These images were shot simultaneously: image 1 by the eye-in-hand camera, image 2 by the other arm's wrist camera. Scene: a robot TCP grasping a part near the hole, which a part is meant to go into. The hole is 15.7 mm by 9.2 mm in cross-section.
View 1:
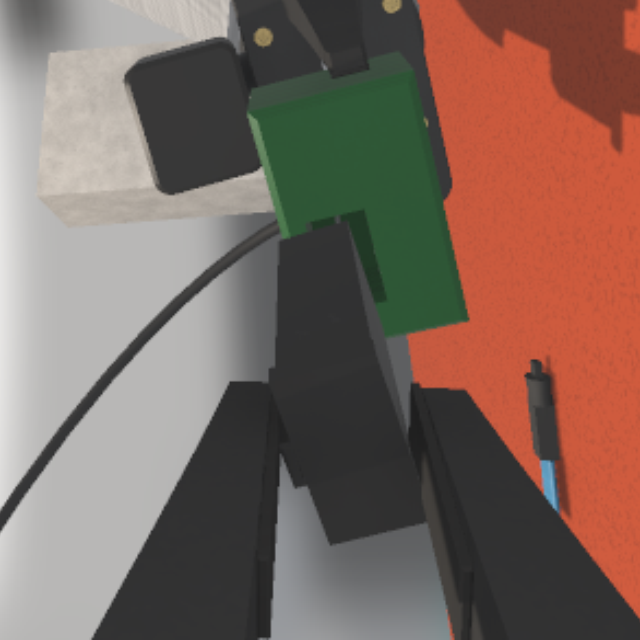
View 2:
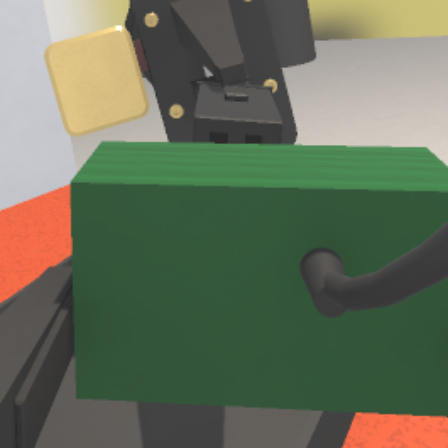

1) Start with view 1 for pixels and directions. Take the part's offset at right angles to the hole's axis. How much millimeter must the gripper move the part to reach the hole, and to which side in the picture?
2.5 mm to the right
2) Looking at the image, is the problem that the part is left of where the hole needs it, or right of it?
It's left of it.
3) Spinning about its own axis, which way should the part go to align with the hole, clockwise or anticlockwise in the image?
It should go clockwise.
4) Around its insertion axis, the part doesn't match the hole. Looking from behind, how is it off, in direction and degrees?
Counter-clockwise by 4°
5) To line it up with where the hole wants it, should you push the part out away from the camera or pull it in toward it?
Push out
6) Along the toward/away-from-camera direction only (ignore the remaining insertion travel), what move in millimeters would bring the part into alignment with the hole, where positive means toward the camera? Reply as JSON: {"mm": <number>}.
{"mm": -8.3}
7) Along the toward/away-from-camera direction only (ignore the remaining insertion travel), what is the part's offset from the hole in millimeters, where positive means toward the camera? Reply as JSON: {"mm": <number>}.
{"mm": 8.3}
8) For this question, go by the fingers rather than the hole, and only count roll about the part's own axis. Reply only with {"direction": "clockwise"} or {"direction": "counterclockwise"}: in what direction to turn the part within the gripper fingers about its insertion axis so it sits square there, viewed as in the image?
{"direction": "clockwise"}
